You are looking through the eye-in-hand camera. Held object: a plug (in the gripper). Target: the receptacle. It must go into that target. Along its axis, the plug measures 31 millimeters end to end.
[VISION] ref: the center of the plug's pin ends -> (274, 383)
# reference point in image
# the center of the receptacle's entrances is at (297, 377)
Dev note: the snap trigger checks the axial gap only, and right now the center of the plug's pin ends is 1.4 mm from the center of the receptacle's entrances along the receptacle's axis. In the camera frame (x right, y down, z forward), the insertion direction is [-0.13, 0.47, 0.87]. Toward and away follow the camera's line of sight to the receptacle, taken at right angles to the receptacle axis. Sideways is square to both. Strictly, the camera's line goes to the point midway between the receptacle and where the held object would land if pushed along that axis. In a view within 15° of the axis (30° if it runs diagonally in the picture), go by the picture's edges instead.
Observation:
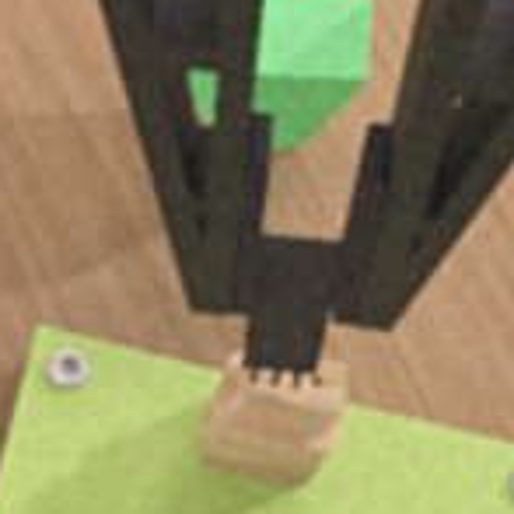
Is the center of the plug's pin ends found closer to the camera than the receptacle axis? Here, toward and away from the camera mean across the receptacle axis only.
yes
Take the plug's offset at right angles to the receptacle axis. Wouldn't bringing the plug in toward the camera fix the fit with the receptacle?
No
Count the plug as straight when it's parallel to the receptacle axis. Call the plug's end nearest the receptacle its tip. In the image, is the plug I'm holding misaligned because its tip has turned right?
Yes
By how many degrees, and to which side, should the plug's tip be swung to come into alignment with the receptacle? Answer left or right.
8 degrees, left
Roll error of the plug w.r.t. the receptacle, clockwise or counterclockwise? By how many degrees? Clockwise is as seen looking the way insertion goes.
counterclockwise, 6 degrees
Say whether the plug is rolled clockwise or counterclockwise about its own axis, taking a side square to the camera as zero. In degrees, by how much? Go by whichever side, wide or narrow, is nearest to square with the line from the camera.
counterclockwise, 6 degrees
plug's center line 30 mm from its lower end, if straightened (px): (339, 270)
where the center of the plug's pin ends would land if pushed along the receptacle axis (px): (271, 388)
